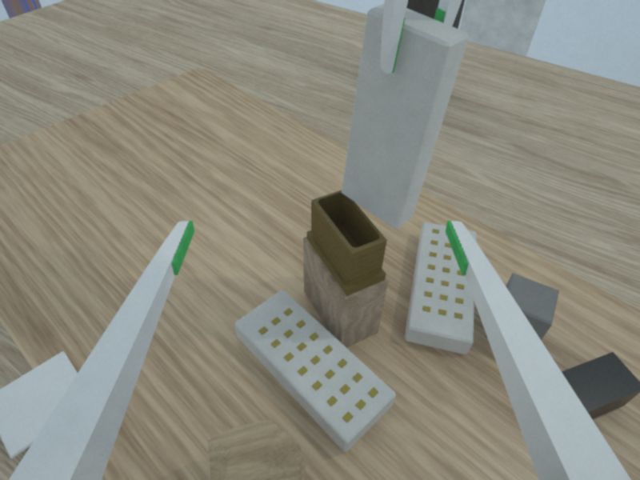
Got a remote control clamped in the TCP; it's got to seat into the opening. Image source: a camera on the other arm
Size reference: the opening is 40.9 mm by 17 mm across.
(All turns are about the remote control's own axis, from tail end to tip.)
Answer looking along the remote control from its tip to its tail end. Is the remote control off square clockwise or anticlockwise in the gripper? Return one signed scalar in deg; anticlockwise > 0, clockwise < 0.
-18
